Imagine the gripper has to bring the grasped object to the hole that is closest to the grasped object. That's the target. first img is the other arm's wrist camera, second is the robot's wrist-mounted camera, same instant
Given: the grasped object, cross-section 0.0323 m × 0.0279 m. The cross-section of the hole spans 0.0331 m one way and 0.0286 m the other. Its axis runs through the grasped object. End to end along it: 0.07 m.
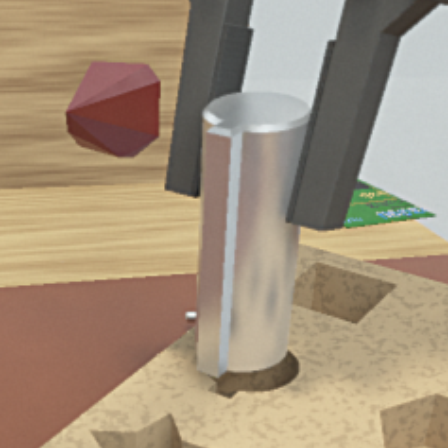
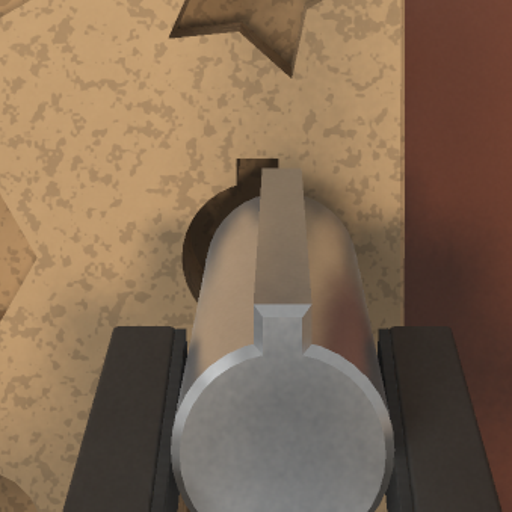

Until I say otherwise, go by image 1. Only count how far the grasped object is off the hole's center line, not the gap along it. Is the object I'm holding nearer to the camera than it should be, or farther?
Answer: It's farther than it should be.

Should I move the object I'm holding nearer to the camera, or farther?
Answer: I should move it nearer.

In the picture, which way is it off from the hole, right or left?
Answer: left

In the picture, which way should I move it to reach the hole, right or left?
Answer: right

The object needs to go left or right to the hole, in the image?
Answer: Right
